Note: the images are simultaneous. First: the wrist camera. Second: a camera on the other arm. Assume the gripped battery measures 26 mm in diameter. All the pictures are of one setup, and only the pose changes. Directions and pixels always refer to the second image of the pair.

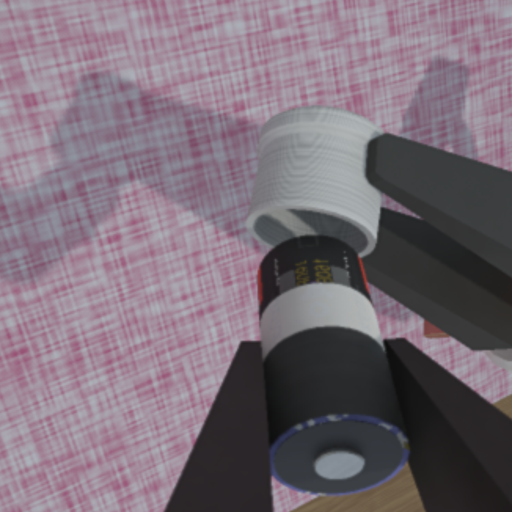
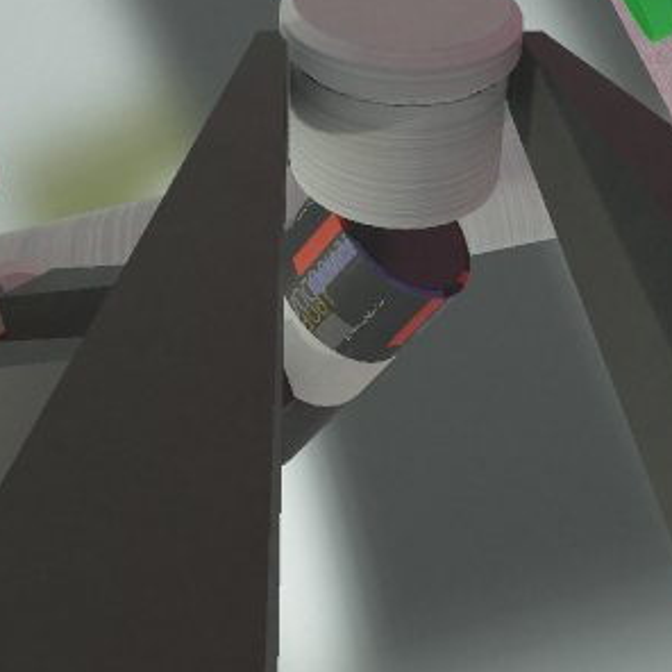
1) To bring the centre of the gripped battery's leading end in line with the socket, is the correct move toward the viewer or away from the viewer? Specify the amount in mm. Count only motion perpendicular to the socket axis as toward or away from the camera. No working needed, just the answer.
3 mm away
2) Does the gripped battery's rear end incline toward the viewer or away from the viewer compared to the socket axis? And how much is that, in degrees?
3.9 degrees away
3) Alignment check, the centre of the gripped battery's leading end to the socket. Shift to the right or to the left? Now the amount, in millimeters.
2 mm left
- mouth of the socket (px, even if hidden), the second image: (393, 157)
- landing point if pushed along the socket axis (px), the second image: (404, 170)

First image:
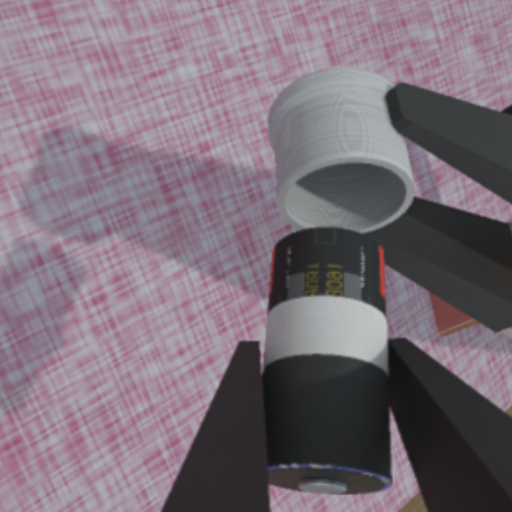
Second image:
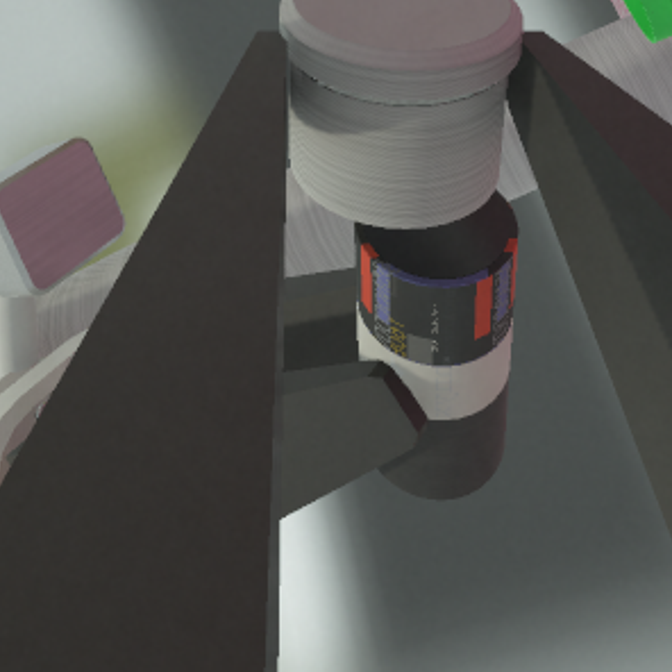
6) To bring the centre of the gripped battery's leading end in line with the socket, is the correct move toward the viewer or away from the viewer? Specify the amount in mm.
2 mm toward
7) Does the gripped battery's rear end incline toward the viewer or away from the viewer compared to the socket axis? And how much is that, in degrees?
5.4 degrees away
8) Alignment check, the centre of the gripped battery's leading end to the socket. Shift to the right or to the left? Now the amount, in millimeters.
7 mm left
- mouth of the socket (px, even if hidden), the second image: (393, 157)
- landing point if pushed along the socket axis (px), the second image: (438, 155)

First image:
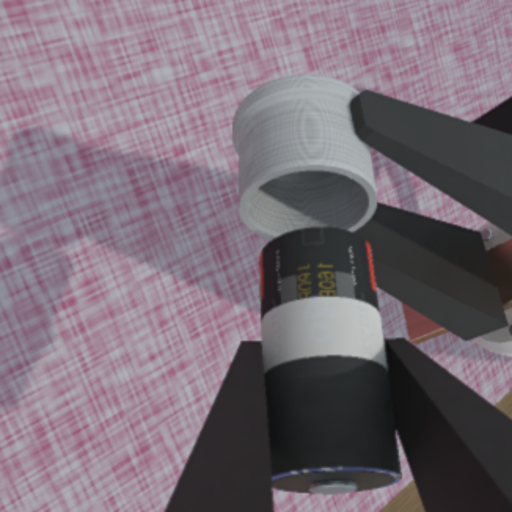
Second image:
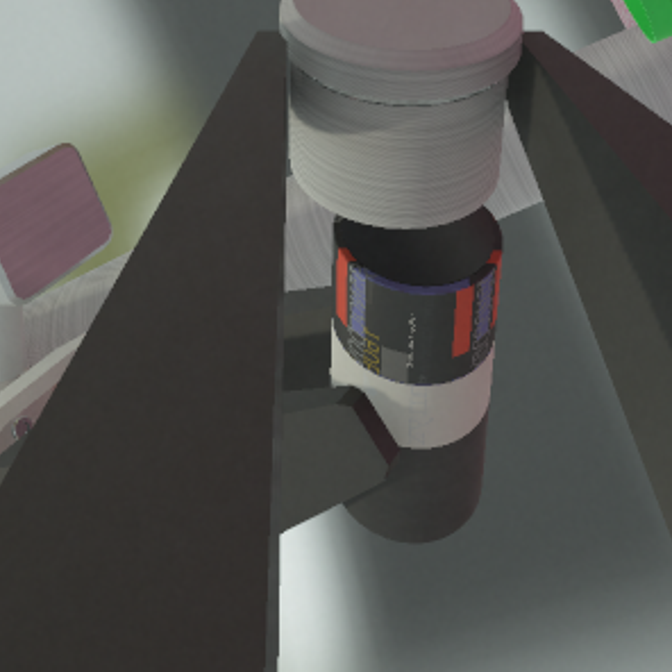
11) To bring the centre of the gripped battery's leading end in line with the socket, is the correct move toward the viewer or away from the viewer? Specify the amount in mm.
4 mm away
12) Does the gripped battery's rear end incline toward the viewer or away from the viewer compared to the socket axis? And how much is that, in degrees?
0.1 degrees away
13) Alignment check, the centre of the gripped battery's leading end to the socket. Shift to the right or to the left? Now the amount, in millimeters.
4 mm left
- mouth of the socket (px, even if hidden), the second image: (393, 157)
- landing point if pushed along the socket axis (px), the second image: (419, 176)

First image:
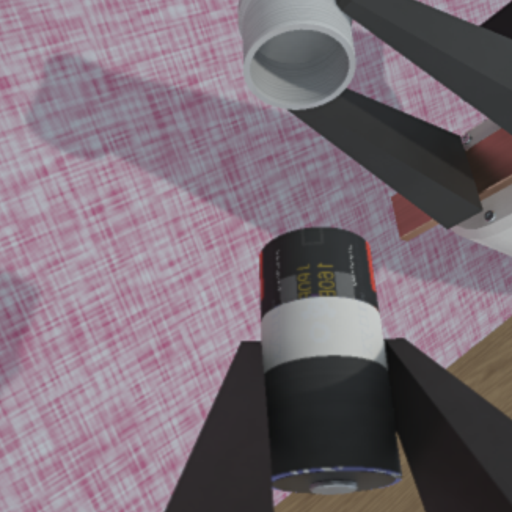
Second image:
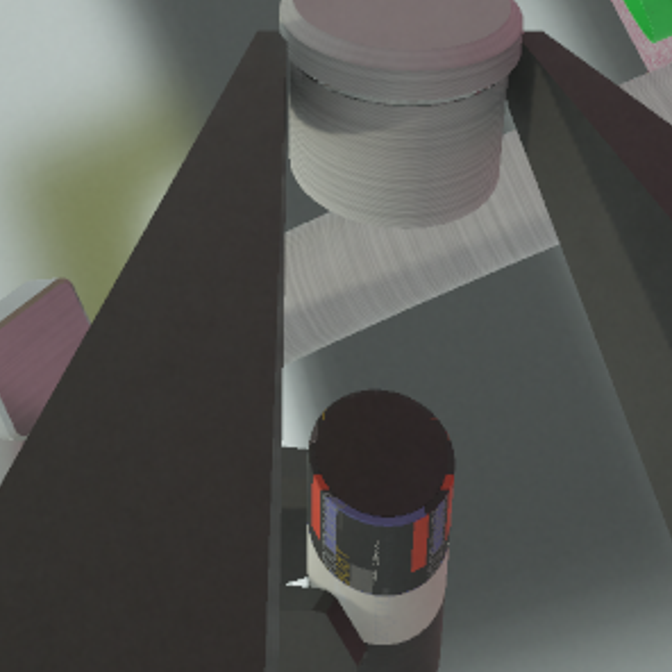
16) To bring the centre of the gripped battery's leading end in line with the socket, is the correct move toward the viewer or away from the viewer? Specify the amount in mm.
0 mm
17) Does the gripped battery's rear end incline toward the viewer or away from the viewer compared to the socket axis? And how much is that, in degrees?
0.0 degrees
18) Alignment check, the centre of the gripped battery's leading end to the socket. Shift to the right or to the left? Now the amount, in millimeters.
0 mm
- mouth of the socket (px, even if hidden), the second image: (393, 157)
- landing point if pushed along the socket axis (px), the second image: (393, 157)

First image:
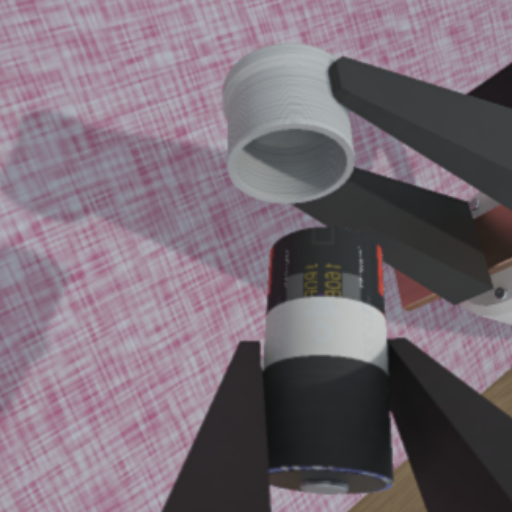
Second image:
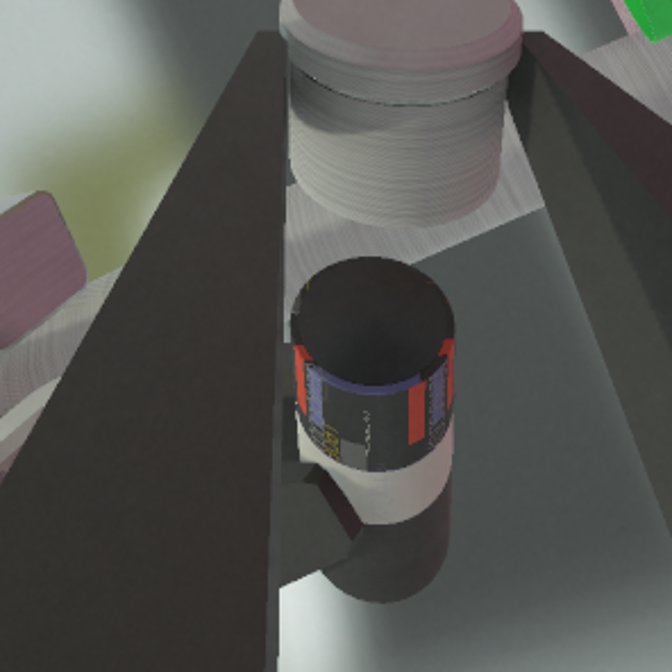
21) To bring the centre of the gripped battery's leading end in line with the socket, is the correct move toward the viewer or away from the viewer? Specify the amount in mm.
7 mm away
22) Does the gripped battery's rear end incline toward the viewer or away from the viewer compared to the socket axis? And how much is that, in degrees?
4.1 degrees away
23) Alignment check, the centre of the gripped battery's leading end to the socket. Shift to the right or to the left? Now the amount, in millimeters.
2 mm right
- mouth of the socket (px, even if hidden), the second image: (393, 157)
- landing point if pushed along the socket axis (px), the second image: (376, 182)

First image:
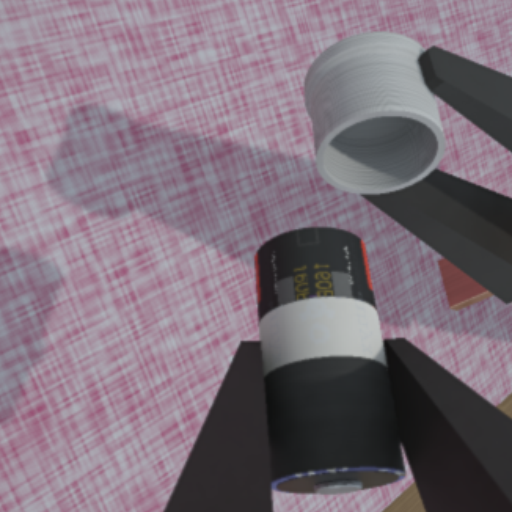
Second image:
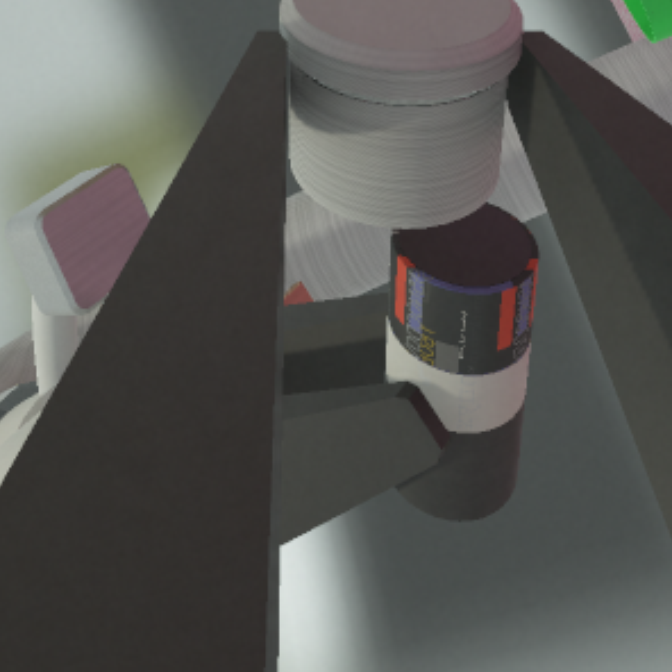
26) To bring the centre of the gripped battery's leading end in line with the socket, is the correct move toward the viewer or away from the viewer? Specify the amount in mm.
15 mm toward
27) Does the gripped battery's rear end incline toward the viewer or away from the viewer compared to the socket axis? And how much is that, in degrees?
2.6 degrees toward
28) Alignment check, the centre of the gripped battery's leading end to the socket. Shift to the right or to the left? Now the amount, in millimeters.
12 mm left
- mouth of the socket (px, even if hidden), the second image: (393, 157)
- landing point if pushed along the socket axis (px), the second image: (473, 111)
